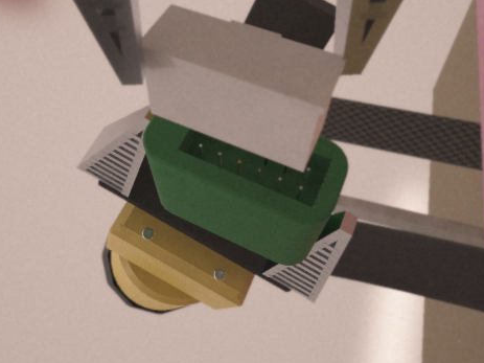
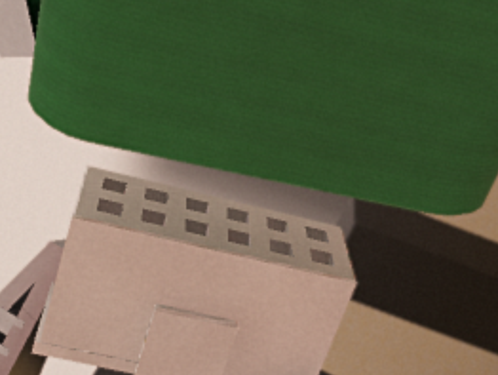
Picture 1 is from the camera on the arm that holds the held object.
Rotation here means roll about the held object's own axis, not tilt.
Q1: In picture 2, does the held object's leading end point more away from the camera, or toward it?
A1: Toward

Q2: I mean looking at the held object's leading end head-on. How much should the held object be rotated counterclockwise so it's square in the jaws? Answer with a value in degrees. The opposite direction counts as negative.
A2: -28

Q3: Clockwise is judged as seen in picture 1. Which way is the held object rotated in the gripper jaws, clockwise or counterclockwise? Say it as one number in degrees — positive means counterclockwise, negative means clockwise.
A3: -28

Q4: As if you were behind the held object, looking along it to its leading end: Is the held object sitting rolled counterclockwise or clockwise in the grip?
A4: Clockwise

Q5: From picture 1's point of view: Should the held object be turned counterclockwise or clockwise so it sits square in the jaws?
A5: Counterclockwise
